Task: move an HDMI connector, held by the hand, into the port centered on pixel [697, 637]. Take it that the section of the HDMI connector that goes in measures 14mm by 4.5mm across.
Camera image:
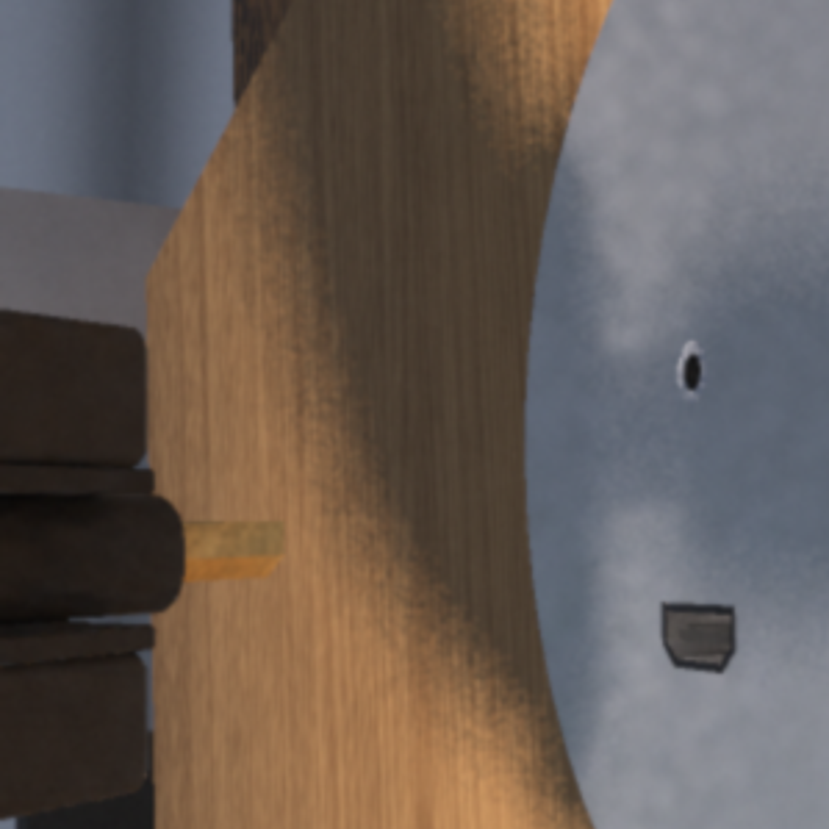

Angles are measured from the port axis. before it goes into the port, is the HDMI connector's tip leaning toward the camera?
no
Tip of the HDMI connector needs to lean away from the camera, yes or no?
No
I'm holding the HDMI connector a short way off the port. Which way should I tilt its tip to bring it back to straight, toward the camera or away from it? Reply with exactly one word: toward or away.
toward
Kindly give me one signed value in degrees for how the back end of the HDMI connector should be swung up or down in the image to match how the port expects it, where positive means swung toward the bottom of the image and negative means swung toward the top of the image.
-2°
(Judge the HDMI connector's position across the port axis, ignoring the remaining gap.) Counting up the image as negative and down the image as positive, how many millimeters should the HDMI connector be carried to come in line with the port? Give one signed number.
+10 mm
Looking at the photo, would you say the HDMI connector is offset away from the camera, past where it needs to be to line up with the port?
No
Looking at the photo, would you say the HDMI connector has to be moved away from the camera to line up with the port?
Yes
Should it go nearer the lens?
No
